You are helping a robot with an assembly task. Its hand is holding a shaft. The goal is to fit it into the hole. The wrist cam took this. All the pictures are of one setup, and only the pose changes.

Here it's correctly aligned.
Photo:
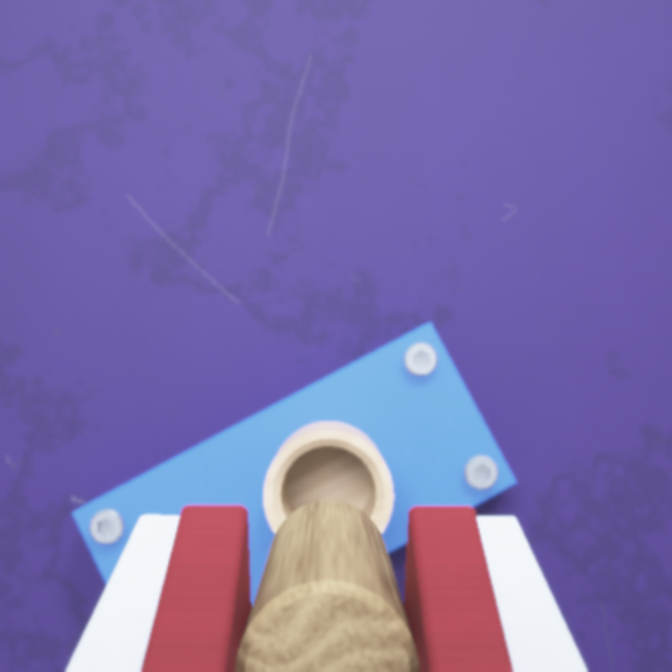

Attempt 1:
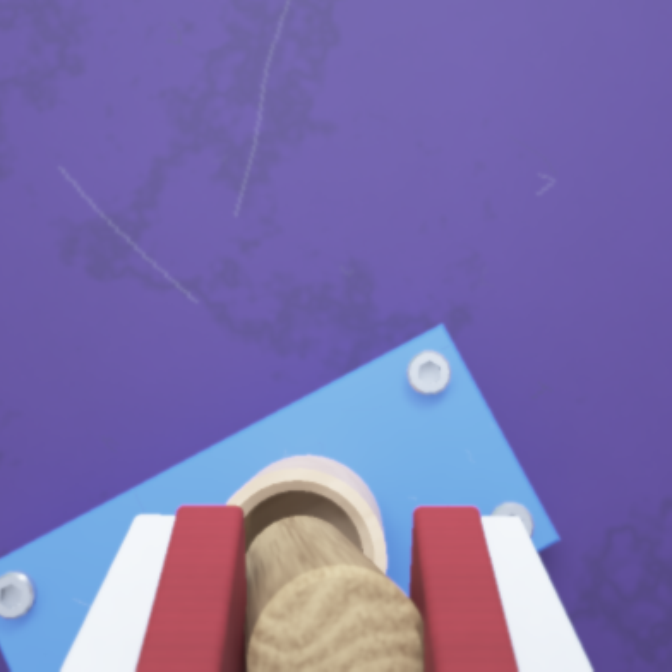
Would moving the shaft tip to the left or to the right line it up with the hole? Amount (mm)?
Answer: 1 mm left
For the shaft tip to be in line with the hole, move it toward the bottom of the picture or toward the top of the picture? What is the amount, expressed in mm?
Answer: 1 mm up
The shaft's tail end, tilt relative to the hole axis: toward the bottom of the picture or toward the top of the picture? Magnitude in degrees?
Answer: 3° up
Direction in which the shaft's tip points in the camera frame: [-0.12, 0.18, 0.98]
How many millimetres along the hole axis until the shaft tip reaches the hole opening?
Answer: Hard to tell from nearly end-on: roughly 0 to 13 mm. A look from the side would help.

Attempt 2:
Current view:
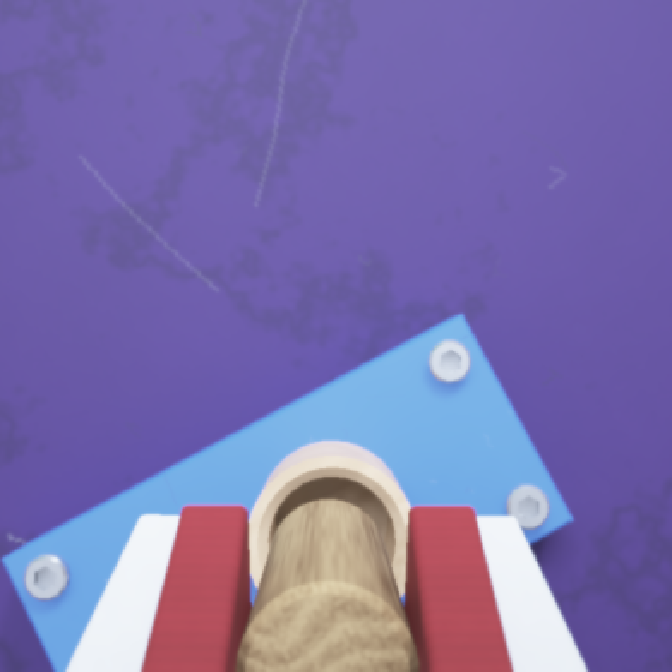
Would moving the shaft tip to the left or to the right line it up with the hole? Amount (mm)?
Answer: 1 mm right
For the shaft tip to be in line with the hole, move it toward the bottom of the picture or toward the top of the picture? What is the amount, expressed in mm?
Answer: 0 mm
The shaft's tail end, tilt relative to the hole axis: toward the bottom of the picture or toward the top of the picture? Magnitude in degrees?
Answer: 0°
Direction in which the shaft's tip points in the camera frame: [-0.01, 0.10, 0.99]
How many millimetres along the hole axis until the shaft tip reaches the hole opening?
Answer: Hard to tell from nearly end-on: roughly 5 to 18 mm. A look from the side would help.

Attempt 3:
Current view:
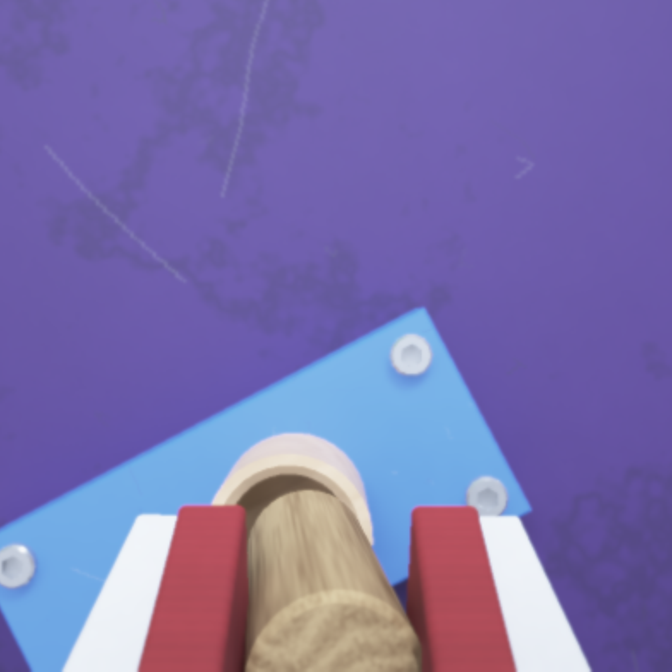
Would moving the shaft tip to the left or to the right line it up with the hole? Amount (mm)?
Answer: 3 mm left
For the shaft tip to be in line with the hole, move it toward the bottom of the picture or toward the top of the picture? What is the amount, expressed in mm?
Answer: 2 mm down
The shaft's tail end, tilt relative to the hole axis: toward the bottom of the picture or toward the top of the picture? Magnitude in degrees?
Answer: 0°
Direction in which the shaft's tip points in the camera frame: [-0.10, 0.06, 0.99]
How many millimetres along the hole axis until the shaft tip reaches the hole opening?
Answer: Hard to tell from nearly end-on: roughly 7 to 20 mm. A look from the side would help.

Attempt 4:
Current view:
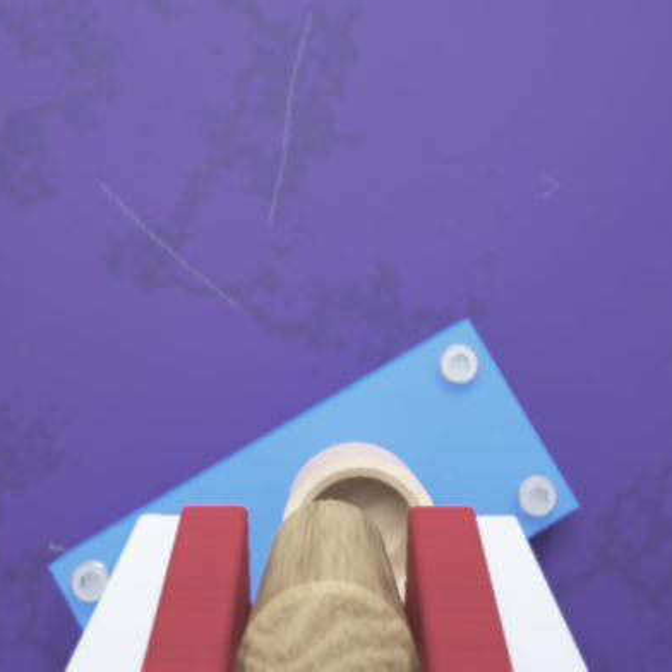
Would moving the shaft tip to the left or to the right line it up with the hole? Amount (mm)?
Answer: 5 mm right
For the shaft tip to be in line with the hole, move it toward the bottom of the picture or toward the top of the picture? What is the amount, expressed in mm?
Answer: 1 mm down
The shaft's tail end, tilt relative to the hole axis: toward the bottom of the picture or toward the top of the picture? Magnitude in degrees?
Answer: 0°
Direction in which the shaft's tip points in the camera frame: [-0.01, 0.11, 0.99]
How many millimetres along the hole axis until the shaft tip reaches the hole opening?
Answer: Hard to tell from nearly end-on: roughly 14 to 29 mm. A look from the side would help.

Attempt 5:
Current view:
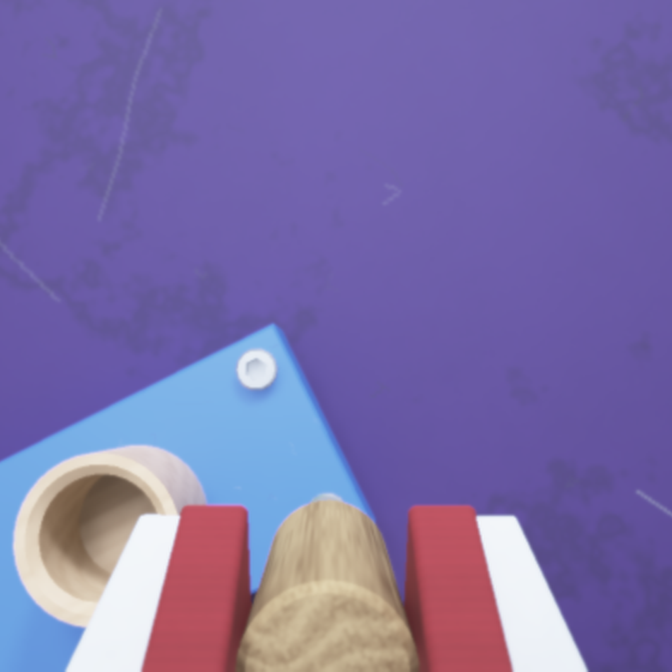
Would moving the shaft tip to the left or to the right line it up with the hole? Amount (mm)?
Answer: 32 mm left
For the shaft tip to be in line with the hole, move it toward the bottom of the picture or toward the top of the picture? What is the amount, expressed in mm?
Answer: 0 mm
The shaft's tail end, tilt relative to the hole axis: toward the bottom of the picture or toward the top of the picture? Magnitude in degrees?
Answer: 3° down
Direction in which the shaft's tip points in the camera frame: [-0.01, 0.11, 0.99]
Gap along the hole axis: 11 mm
